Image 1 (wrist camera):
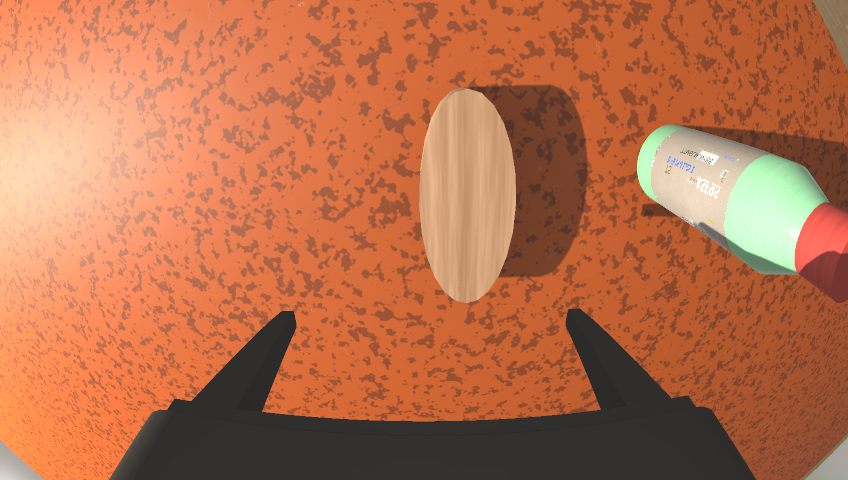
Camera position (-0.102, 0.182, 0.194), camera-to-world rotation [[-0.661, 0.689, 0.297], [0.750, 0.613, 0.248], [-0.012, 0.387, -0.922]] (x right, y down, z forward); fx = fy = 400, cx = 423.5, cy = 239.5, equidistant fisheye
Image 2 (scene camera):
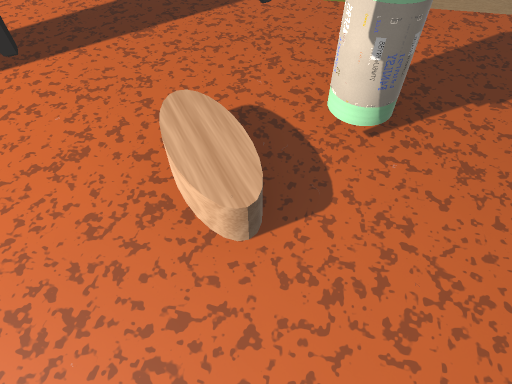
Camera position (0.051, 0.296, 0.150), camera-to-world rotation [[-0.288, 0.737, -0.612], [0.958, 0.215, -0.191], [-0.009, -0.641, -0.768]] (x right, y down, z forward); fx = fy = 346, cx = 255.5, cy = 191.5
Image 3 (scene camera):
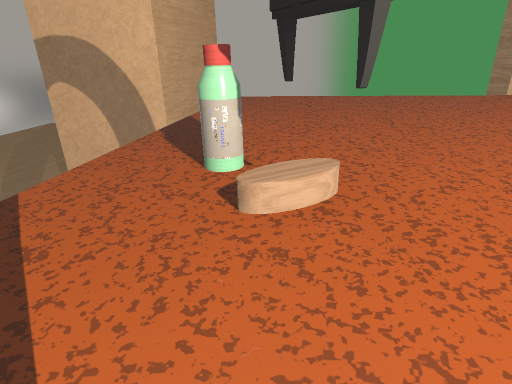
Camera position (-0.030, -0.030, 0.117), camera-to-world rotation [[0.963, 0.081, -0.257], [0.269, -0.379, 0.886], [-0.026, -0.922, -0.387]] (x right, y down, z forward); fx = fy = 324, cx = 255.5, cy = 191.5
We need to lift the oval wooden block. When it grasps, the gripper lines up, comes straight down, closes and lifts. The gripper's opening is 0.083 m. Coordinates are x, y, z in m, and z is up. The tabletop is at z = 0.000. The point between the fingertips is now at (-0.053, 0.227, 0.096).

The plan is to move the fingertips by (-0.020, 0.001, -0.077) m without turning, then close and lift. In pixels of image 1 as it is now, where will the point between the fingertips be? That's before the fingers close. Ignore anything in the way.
(461, 198)

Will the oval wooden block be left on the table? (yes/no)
no
